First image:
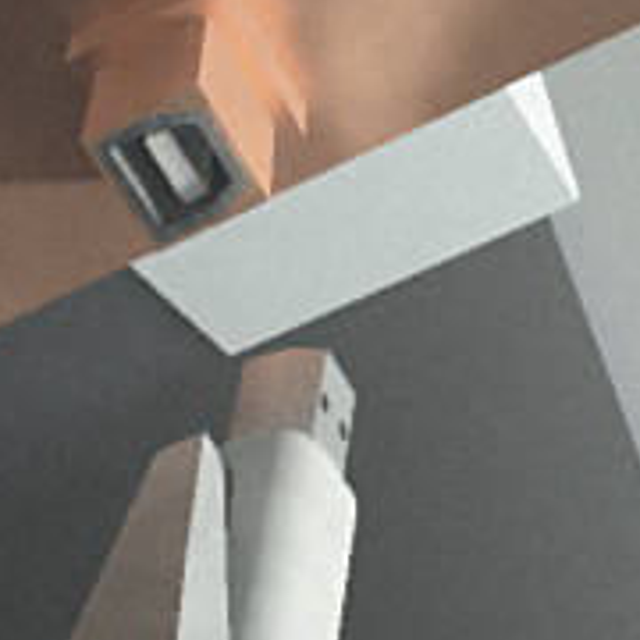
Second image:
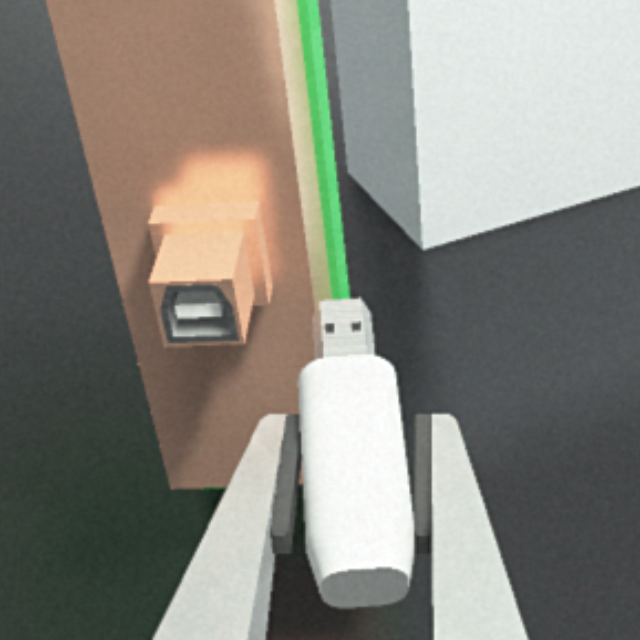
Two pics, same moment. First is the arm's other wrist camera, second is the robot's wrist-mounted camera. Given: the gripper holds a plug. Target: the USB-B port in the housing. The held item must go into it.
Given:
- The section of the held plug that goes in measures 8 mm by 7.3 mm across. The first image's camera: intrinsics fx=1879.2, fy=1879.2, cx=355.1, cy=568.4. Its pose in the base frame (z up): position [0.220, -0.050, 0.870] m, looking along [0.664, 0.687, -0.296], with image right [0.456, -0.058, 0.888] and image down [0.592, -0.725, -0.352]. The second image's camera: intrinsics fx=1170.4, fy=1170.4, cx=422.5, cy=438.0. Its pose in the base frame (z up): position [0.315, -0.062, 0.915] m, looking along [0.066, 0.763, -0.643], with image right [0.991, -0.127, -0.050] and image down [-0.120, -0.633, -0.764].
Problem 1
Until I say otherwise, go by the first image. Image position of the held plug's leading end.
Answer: (303, 380)
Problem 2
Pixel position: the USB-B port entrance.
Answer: (175, 171)
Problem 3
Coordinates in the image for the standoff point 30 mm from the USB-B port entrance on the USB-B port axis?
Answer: (144, 379)
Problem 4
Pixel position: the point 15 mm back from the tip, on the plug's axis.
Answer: (280, 508)
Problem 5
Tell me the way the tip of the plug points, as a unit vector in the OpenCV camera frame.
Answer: [0.11, -0.76, 0.65]
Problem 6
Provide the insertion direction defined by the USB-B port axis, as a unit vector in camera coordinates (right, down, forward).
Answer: [0.00, -0.64, 0.77]
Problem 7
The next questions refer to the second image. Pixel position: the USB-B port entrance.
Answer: (197, 313)
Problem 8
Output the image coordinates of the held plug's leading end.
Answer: (341, 317)
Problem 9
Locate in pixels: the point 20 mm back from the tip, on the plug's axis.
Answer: (351, 426)
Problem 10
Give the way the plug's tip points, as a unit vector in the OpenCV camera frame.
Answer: [-0.10, -0.76, 0.64]
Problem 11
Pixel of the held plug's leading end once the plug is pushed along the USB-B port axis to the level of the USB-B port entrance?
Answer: (342, 303)
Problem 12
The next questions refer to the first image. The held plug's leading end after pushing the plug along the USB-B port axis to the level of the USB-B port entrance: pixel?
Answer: (304, 357)
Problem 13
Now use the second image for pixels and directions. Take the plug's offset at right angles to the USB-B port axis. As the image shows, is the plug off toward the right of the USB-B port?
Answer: Yes
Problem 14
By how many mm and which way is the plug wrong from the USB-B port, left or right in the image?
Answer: 20 mm right
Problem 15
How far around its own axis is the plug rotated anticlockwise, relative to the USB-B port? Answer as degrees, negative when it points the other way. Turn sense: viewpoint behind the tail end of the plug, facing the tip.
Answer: -3
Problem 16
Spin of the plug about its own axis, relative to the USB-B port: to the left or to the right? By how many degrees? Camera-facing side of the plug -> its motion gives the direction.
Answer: 3 degrees right
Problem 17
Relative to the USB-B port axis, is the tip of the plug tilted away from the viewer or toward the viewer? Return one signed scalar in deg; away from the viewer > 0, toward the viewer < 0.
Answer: -8
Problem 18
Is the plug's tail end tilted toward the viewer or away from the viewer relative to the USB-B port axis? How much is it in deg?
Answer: 8 degrees away
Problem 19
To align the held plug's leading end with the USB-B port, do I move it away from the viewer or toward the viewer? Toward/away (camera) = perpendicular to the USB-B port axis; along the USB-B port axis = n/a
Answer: Away
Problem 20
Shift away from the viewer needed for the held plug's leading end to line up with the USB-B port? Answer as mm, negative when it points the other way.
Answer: 6
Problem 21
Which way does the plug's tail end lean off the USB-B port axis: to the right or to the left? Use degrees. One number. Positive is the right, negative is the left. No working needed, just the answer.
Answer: 8
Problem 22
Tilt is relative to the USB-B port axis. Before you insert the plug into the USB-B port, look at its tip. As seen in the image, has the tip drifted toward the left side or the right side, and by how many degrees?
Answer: The left side, 8 degrees
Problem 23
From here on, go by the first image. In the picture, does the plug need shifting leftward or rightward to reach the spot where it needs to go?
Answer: It needs shifting leftward.
